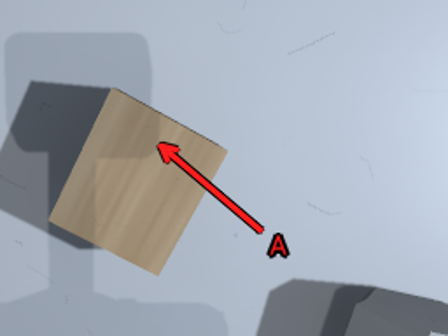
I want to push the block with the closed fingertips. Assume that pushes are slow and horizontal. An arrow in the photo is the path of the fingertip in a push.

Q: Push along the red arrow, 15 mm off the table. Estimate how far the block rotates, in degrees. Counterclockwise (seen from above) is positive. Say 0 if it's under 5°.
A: 37
